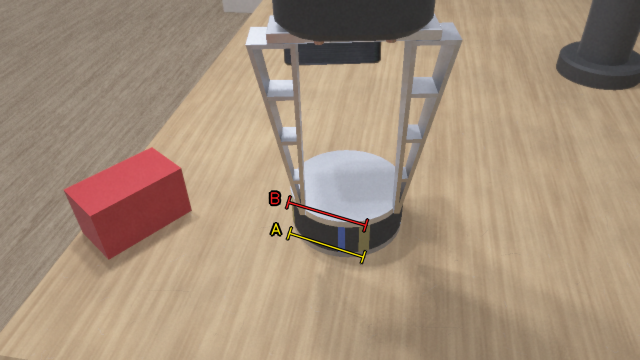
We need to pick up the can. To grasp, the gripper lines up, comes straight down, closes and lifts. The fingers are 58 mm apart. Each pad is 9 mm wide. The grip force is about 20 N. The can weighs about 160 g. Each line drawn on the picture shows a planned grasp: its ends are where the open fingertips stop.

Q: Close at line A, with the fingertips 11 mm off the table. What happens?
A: A finger catches its edge, and pushes it aside.
